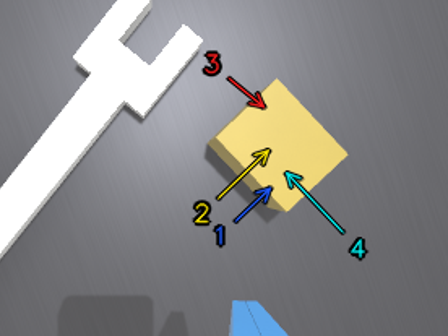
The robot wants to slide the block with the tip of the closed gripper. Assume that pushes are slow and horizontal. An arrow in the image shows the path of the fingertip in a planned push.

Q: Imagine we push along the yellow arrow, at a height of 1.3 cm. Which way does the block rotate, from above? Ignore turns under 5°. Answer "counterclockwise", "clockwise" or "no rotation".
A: no rotation
